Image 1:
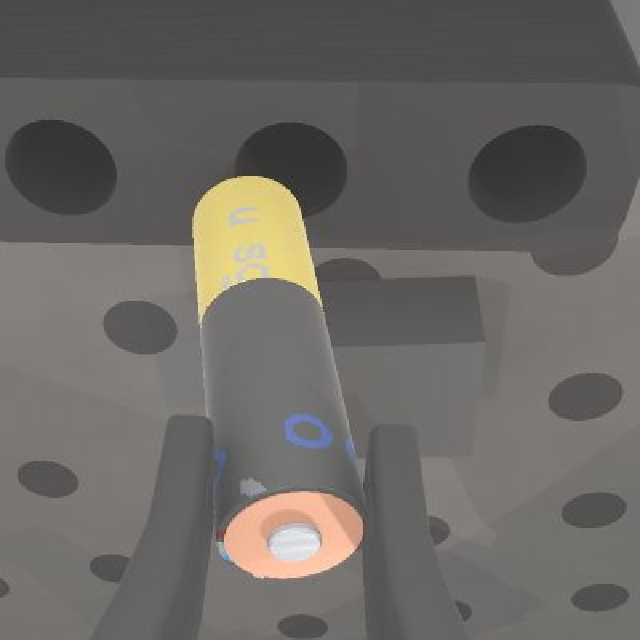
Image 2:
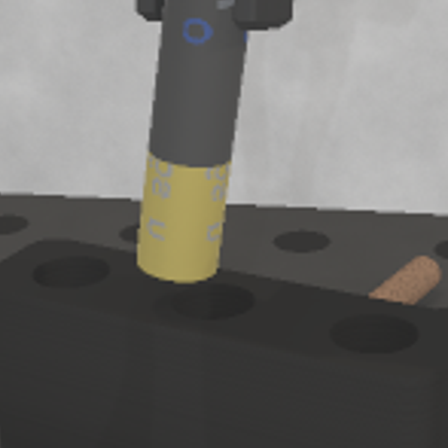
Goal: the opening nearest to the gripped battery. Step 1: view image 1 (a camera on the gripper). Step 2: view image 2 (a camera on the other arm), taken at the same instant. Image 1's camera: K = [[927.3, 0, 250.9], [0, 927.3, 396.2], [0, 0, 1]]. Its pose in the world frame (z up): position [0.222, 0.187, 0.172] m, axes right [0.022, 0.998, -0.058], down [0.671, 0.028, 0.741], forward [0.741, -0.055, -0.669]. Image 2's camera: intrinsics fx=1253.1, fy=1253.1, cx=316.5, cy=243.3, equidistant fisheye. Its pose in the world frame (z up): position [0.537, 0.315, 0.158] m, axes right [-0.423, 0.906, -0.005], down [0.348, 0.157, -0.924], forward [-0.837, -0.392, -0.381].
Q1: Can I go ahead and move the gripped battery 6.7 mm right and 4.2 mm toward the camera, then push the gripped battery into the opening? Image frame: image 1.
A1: Not yet. Swing the gripped battery's rear end 8.2° left and 3.6° away from the camera, pivoting on its tip. Then make that move, and push it straight in.
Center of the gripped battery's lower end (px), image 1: [247, 222]
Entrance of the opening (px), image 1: [290, 172]
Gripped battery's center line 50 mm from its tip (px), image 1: [279, 443]
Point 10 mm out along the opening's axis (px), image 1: [288, 208]
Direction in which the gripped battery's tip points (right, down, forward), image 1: [-0.09, -0.70, 0.71]
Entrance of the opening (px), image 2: [213, 301]
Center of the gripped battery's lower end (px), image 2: [176, 265]
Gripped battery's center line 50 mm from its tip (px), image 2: [202, 50]
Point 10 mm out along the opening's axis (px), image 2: [211, 260]
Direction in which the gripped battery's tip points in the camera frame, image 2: [-0.15, 0.91, 0.39]
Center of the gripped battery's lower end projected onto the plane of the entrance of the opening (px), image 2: [178, 301]
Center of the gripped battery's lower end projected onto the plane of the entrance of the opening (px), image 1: [250, 190]
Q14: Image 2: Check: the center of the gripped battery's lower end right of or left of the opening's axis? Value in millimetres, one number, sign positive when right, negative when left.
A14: -7.9
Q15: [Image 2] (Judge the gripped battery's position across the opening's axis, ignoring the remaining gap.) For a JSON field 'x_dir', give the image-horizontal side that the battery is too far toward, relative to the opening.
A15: left
